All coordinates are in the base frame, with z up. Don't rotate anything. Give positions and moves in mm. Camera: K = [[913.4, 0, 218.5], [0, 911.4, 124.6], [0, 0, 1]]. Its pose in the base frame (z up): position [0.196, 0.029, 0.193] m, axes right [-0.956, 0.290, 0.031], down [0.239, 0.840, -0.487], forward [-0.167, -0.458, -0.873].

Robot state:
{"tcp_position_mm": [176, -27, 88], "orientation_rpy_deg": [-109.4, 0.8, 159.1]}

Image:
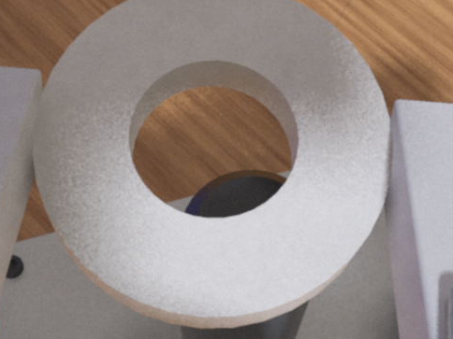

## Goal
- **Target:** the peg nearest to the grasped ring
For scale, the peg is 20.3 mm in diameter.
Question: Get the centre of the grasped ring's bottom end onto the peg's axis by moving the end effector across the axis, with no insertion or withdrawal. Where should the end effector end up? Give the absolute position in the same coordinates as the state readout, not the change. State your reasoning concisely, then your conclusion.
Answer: Now at [176, -27, 88]
Move by [-3, 10, 0]
x: 176 - 3 = 173
y: -27 + 10 = -17
z: 88 + 0 = 88
=> [173, -17, 88]
